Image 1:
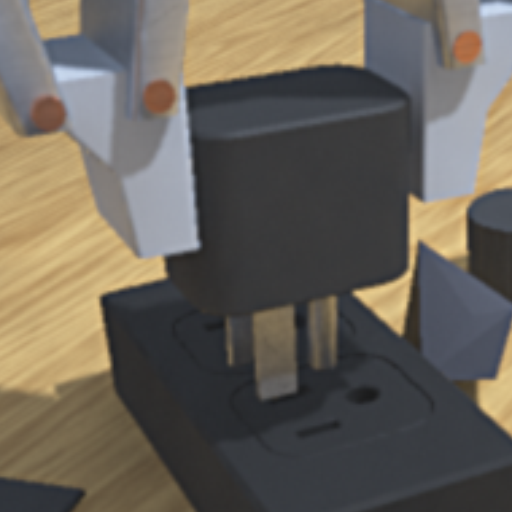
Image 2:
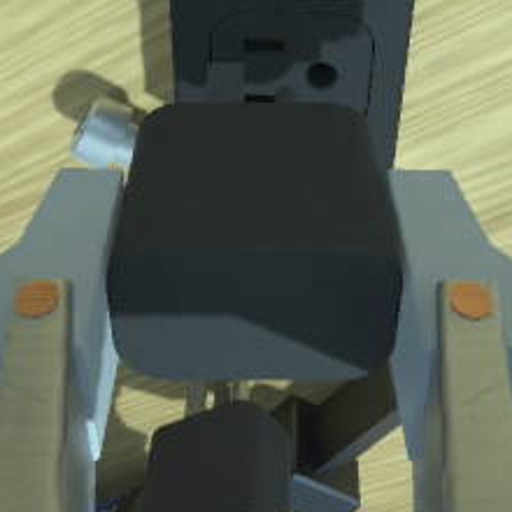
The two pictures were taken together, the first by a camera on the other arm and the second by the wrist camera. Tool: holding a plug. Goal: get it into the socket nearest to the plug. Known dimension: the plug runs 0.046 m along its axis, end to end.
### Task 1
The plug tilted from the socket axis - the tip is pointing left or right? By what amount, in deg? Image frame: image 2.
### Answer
3° left
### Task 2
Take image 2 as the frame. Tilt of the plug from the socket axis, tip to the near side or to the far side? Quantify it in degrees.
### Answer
0°
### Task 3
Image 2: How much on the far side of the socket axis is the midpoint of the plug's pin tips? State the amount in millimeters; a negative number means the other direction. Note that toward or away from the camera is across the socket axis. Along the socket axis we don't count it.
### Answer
-1
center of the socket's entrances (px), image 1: (330, 402)
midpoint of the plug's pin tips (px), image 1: (290, 372)
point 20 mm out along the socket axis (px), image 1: (323, 296)
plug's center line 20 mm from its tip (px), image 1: (286, 261)
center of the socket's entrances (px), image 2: (290, 75)
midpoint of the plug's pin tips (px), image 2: (254, 94)
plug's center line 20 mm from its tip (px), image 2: (254, 171)
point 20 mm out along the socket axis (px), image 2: (289, 146)
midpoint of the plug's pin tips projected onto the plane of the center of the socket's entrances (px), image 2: (256, 70)
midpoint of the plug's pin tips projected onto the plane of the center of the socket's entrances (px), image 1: (294, 410)
